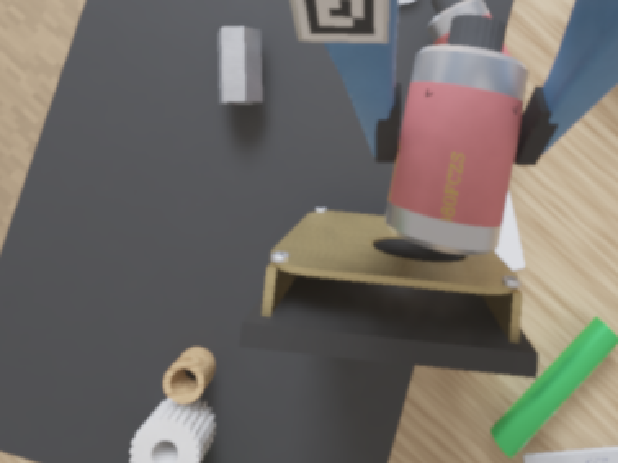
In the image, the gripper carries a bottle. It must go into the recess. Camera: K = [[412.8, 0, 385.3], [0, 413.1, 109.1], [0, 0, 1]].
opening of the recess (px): (419, 245)
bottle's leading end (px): (439, 237)
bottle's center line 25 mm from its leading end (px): (453, 159)
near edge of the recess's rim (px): (416, 259)
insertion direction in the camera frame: [-0.10, 0.99, -0.06]
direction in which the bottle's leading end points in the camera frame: [-0.19, 0.98, -0.05]
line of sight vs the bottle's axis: 78°
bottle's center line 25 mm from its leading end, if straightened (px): (446, 158)
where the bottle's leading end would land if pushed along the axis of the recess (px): (434, 283)
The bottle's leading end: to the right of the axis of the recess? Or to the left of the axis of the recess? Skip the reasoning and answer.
right
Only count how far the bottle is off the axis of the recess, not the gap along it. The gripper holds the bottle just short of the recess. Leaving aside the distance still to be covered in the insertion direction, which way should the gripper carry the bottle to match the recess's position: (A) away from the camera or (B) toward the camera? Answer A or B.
A
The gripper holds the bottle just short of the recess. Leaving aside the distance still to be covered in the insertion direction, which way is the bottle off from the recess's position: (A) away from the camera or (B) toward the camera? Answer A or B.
B
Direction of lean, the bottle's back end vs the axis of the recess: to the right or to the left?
right
